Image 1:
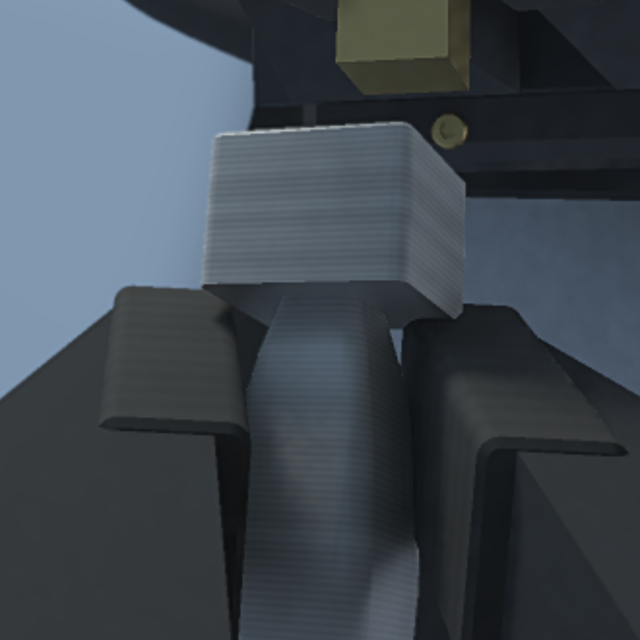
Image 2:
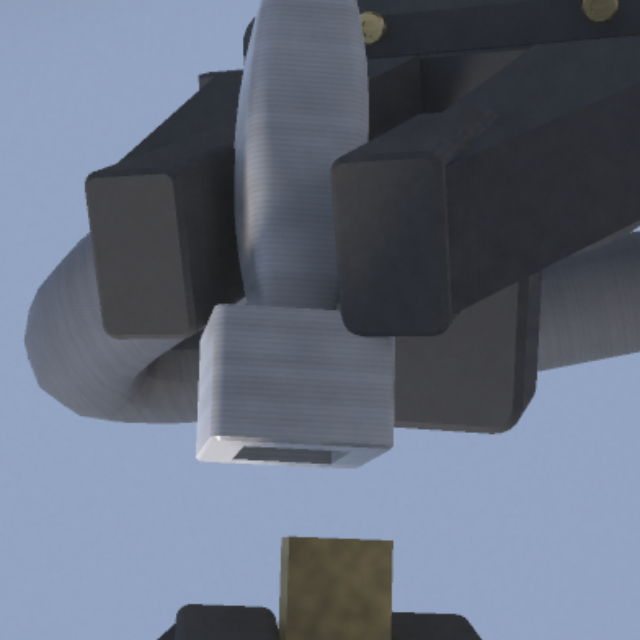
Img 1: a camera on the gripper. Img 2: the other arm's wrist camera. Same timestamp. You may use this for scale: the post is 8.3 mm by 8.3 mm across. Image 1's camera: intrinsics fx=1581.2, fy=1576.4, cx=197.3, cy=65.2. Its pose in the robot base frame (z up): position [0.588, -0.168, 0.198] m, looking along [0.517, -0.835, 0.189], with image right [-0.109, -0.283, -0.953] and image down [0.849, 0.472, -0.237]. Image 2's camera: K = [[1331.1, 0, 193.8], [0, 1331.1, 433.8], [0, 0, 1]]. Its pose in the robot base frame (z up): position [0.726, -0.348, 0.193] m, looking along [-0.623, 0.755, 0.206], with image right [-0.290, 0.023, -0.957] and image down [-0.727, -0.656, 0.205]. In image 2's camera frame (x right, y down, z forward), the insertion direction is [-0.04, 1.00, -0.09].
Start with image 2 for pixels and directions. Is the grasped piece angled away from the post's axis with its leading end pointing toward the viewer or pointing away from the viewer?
Toward
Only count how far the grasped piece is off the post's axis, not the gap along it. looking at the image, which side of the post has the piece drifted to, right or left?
left
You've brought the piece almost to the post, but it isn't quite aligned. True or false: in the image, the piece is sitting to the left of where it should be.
True
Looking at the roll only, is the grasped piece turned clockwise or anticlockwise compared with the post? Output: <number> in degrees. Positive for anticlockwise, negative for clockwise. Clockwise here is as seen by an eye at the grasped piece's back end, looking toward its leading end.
4
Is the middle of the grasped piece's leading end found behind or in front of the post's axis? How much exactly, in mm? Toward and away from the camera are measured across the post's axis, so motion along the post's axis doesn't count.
2.2 mm behind
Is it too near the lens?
No
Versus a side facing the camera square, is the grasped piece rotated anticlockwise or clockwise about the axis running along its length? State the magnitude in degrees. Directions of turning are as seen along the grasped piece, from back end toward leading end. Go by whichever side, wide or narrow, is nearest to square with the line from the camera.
9° anticlockwise
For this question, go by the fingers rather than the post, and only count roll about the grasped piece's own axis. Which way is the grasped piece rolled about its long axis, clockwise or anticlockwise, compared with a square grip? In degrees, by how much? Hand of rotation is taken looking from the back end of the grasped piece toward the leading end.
27° anticlockwise
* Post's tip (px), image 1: (403, 76)
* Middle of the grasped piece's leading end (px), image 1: (342, 158)
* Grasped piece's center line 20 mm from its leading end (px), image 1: (328, 436)
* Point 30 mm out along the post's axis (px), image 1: (393, 489)
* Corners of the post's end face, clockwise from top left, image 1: (335, 62), (447, 56), (469, 90), (363, 95)
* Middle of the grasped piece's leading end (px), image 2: (289, 455)
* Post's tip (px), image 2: (335, 539)
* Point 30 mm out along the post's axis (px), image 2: (345, 182)
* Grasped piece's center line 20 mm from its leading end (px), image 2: (296, 227)
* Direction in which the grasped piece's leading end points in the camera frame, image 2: [-0.04, 0.99, -0.14]
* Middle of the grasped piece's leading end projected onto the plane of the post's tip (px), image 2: (286, 537)
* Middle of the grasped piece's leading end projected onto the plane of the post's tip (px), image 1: (345, 68)
